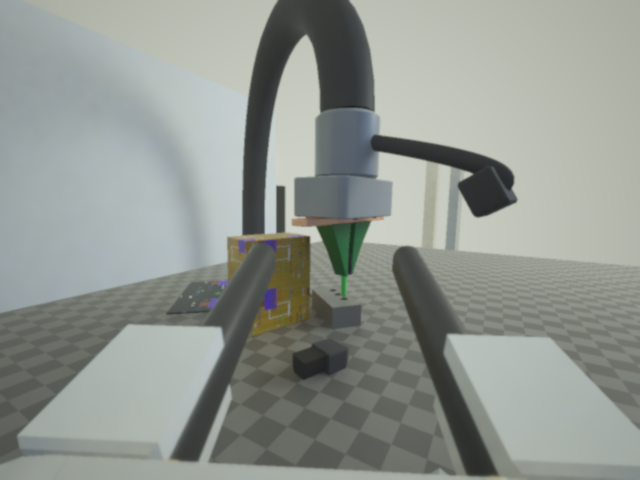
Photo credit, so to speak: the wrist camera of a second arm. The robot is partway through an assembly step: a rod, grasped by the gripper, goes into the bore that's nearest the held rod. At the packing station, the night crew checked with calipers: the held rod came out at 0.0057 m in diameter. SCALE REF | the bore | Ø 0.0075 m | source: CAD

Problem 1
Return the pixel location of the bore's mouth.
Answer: (343, 298)

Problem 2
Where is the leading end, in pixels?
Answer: (343, 296)

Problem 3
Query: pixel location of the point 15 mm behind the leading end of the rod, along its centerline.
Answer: (343, 281)

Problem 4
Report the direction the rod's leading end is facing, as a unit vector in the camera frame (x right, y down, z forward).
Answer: [-0.01, 0.99, 0.13]

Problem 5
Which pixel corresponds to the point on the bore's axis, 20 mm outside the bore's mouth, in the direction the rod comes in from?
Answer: (344, 279)

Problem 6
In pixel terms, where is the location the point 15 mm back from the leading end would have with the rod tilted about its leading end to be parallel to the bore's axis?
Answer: (343, 281)

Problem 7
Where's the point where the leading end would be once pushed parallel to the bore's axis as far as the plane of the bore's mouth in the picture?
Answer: (343, 298)

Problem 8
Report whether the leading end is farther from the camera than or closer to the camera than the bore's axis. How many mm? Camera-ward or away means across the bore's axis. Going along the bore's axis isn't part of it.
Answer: Can't tell exactly from this view: probably between 3.0 mm closer and 10.0 mm farther. I'd look again from closer, or from another side.

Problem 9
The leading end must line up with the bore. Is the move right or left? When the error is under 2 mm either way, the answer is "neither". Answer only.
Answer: neither

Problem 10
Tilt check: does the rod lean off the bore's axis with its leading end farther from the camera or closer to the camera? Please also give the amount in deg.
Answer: Unclear from this view: probably between 26 degrees closer and 11 degrees farther. A closer look or another angle would help.
